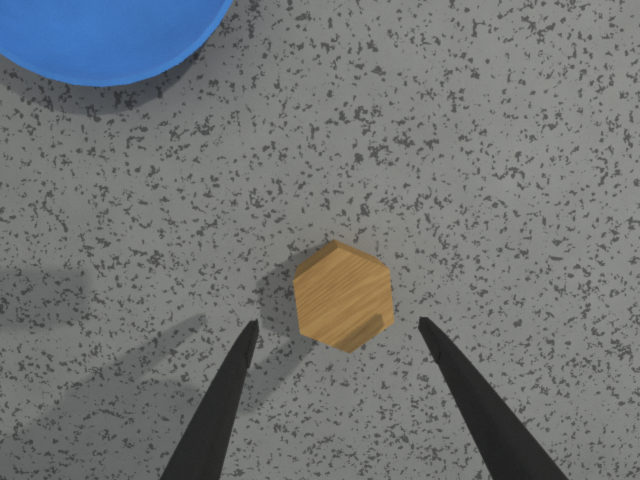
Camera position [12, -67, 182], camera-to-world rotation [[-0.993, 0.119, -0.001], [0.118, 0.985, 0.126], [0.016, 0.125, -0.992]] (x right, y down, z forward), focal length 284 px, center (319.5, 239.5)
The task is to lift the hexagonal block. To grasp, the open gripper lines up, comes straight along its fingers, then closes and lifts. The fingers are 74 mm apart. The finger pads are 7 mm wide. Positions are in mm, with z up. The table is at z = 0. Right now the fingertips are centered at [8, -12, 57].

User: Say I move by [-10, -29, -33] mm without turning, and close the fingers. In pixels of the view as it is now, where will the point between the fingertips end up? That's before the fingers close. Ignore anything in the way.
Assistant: [346, 248]

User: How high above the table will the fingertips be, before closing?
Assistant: 24 mm

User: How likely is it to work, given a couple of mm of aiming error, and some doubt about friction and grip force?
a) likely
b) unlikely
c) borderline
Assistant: b

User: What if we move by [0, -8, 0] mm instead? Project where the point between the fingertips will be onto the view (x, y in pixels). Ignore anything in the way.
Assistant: [337, 306]

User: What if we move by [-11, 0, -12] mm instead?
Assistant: [358, 311]

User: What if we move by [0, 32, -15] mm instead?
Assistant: [343, 370]

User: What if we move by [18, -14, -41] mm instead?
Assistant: [301, 277]

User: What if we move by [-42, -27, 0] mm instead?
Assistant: [424, 255]

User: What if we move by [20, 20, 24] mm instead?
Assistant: [298, 404]

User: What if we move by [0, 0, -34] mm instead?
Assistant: [334, 299]

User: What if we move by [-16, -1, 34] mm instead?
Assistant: [392, 357]
